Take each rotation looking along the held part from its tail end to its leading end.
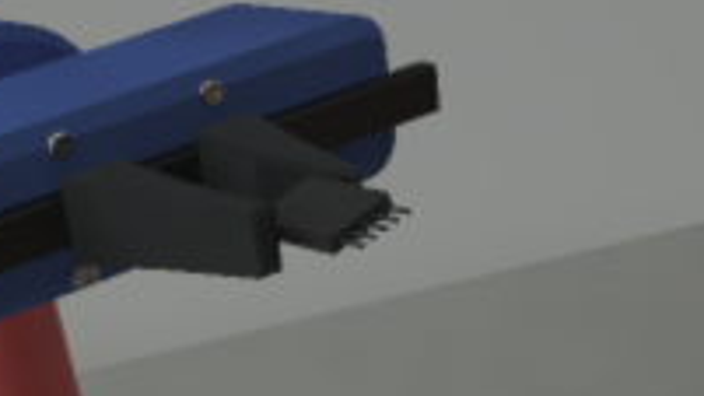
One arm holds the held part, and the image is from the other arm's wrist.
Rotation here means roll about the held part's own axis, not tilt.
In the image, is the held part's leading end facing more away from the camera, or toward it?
toward
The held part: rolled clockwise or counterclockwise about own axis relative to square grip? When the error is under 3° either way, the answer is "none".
clockwise
